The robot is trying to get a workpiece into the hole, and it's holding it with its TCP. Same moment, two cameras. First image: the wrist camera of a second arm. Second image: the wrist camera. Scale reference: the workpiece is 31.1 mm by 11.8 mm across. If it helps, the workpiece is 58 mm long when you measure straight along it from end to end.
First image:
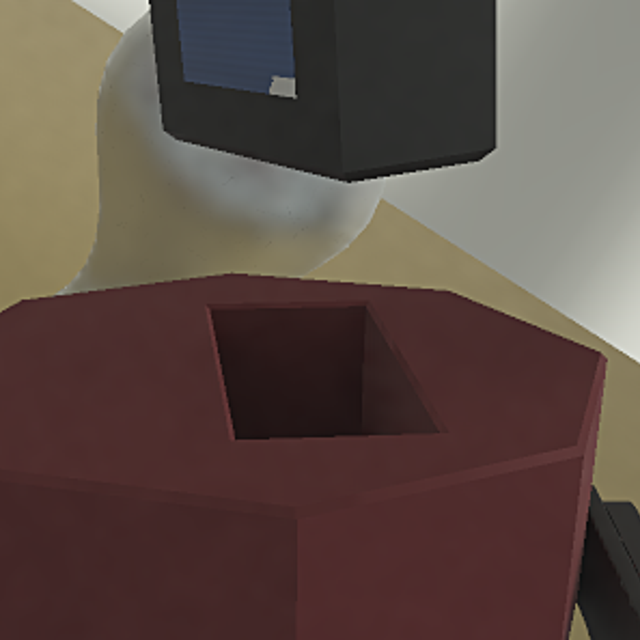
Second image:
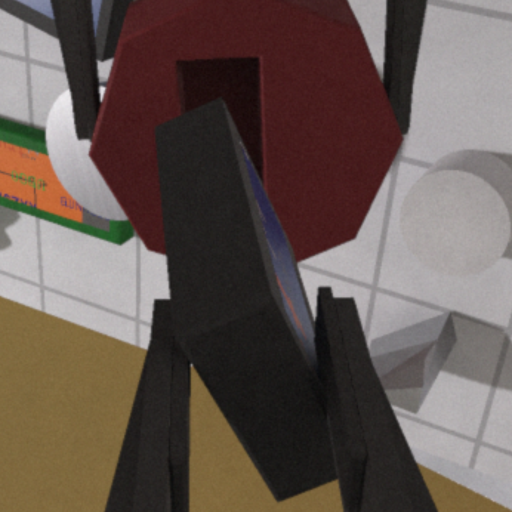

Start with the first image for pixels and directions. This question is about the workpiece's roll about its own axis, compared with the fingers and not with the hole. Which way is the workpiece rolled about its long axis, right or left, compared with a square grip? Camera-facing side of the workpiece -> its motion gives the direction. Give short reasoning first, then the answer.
Across its tip, its midline runs from (251, 158) to (370, 140)
Square in the fingers, that would run from (245, 155) to (379, 143)
So it's rolled about 24° right
=> right
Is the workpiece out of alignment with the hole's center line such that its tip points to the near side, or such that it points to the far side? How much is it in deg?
near side, 1°
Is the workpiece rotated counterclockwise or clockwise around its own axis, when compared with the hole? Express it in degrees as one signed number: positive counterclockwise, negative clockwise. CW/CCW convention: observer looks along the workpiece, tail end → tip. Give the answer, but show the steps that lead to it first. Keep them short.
Across its tip, its midline runs from (251, 158) to (370, 140)
Matched to the hole, that would run from (245, 155) to (378, 143)
So it's rolled about 21° counterclockwise
=> +21
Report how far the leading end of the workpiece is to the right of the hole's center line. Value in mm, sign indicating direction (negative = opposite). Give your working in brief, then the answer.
Tip at (312, 149), hole at (310, 359)
Gap along the axis ≈ 16.6 mm
Pushed straight in, it lands at (309, 360)
Its miss has a component of 1.4 px left
Scale that way ≈ 12.26 px/mm
Offset = 1.4 / 12.26 = 0.1 mm
=> -0.1
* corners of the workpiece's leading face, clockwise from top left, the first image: (176, 139), (285, 124), (479, 161), (348, 183)
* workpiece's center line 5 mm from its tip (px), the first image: (308, 79)
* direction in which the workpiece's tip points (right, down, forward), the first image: [0.07, 0.89, 0.44]
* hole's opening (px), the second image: (223, 150)
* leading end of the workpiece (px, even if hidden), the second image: (226, 188)
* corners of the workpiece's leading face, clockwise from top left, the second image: (161, 127), (218, 101), (285, 243), (233, 265)
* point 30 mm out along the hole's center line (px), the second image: (227, 228)
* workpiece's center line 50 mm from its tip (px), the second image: (266, 371)
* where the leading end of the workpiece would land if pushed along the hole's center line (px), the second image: (224, 148)
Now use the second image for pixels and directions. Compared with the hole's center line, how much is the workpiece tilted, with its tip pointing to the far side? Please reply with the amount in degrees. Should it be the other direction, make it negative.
-1
